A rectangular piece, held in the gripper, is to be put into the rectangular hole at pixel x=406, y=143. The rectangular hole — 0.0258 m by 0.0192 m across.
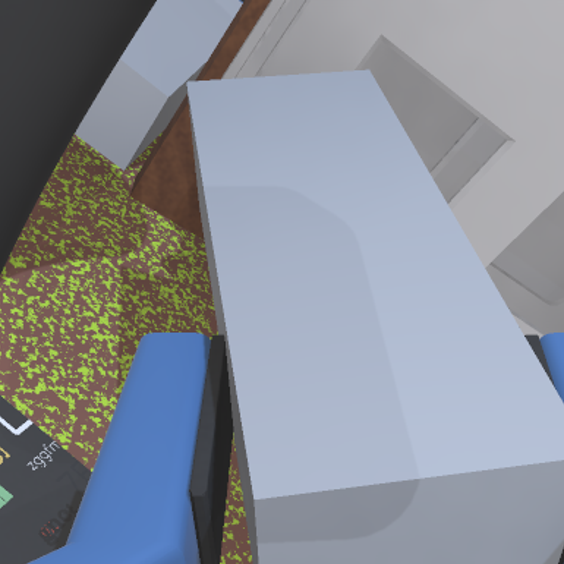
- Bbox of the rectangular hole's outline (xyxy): [305, 43, 508, 229]
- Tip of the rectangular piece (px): (280, 141)
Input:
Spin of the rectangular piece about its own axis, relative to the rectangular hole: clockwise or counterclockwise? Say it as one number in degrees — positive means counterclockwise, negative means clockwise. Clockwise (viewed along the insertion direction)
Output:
36
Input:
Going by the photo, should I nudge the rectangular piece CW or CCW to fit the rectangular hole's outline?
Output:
Nudge it 36° CW.
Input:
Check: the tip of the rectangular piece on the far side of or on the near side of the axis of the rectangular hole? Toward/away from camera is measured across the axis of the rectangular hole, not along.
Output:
Near side
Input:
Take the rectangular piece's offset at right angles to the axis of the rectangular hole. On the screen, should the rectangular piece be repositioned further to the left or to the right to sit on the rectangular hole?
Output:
It should be repositioned further to the right.
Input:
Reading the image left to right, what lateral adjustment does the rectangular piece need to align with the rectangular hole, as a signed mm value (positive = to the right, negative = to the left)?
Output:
+19 mm
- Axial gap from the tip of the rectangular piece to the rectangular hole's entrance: 9 mm
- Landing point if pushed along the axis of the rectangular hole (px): (282, 113)
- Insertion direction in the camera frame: [-0.01, -0.71, 0.70]
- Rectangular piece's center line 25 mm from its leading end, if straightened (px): (276, 233)
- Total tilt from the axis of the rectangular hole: 9°
